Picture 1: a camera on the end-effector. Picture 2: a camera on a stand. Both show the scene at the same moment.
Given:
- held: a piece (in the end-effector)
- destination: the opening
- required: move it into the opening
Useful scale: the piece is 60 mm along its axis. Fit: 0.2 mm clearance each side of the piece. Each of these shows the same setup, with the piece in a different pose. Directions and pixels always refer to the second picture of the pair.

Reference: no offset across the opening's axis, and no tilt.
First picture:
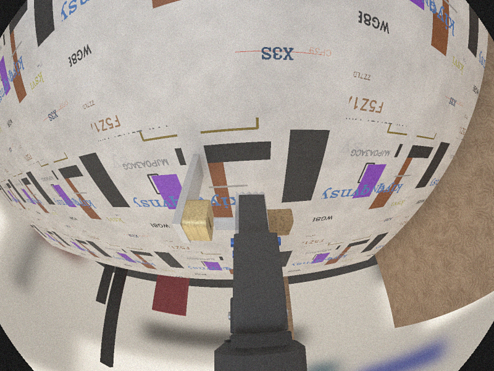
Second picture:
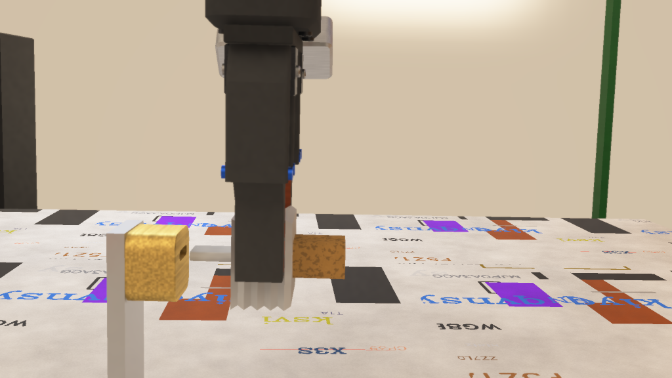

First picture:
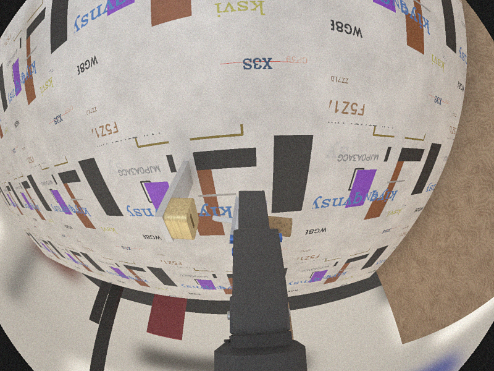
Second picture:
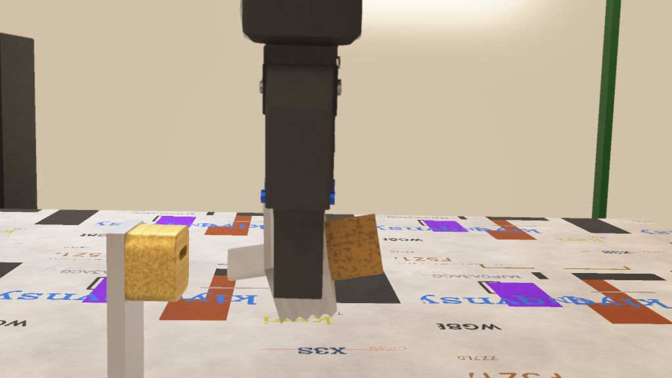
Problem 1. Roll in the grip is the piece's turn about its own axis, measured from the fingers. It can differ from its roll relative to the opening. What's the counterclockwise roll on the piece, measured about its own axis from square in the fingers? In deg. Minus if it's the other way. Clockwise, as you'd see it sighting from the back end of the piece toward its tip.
29.3
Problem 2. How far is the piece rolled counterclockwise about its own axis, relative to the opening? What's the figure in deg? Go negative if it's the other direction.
38.2
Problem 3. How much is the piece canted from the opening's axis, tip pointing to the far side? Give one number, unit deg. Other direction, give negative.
3.7
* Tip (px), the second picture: (228, 264)
